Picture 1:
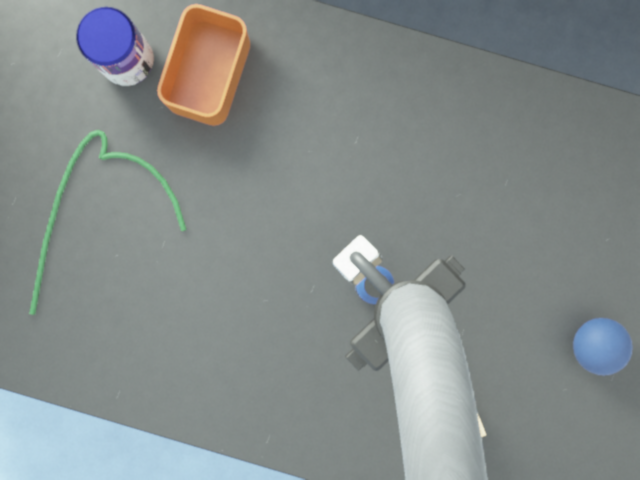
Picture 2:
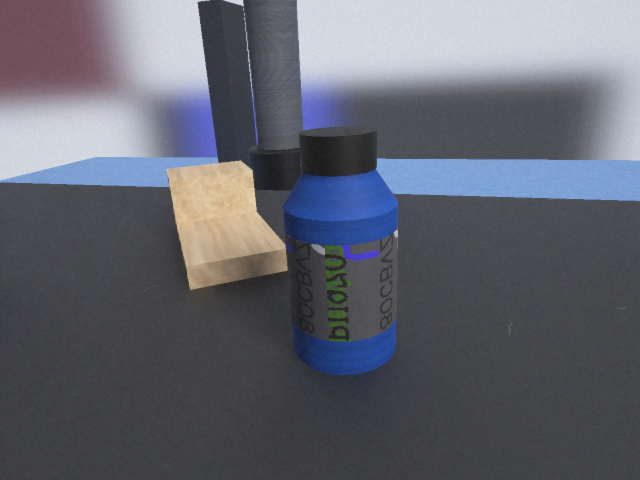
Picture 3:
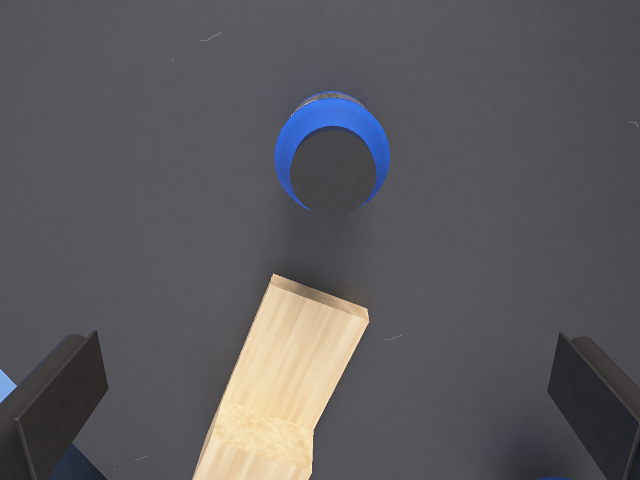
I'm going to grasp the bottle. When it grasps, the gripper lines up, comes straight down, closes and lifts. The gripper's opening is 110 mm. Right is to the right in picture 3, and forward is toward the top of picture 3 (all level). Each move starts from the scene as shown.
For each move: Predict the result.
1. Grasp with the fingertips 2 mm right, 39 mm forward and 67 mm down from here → It's held firmly, and lifts cleanly.
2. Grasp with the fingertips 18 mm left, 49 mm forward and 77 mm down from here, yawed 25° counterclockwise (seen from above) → It slips out as the fingers close.
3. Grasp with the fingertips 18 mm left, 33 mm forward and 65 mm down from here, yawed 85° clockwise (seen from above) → It slips out as the fingers close.
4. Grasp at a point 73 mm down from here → The fingers miss it, and close on air.
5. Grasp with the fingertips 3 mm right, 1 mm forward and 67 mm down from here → The fingers miss it, and close on air.
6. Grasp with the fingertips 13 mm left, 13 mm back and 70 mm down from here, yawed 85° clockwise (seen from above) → A finger hits the bottle on the way in.
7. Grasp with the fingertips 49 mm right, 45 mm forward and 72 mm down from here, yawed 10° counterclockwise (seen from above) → A finger hits the bottle on the way in.
